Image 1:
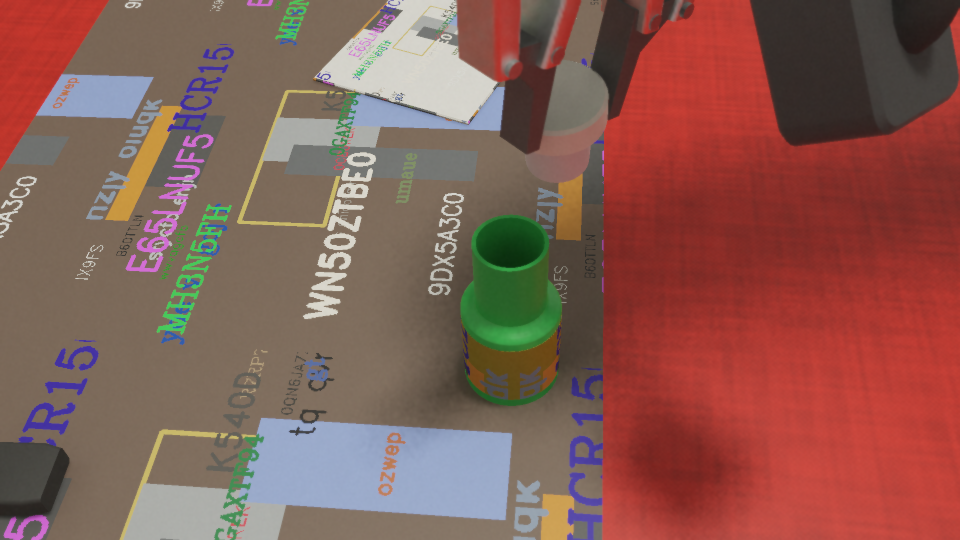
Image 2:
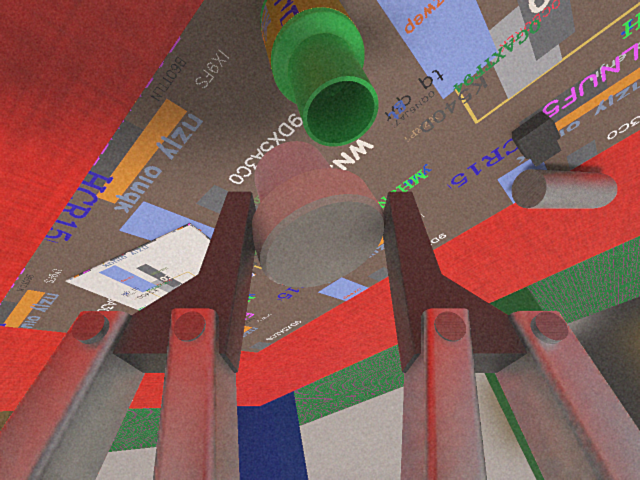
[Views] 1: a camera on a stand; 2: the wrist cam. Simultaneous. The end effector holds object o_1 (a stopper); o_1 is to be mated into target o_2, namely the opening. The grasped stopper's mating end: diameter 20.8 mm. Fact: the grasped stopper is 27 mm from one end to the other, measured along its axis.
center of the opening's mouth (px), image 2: (341, 114)
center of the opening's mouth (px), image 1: (510, 242)
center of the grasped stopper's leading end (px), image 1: (557, 158)
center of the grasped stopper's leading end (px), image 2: (290, 173)
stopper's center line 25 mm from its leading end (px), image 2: (323, 241)

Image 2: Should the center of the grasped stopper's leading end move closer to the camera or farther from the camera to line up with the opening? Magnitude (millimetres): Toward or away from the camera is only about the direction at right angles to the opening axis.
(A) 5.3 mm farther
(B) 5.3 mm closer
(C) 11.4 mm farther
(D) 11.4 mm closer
A
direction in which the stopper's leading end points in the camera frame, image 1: [0.09, 0.55, 0.83]

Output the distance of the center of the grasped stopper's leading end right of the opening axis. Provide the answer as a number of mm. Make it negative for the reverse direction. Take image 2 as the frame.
-19.1

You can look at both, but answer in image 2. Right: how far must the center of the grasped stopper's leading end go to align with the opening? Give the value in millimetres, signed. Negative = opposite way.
19.1

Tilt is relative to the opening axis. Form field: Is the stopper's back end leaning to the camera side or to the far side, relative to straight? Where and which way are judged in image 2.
The back end leans 2° to the camera side.

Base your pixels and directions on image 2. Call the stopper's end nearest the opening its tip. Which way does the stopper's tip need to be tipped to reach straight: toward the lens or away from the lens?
Toward the lens, by 2°.
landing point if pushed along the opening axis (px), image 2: (277, 122)
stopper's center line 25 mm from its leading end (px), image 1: (555, 100)
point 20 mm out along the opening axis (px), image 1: (509, 195)

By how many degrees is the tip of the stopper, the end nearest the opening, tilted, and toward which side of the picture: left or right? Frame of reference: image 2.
8° to the left

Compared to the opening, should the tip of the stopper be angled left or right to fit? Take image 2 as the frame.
Right.
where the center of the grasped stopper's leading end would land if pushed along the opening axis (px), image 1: (555, 211)
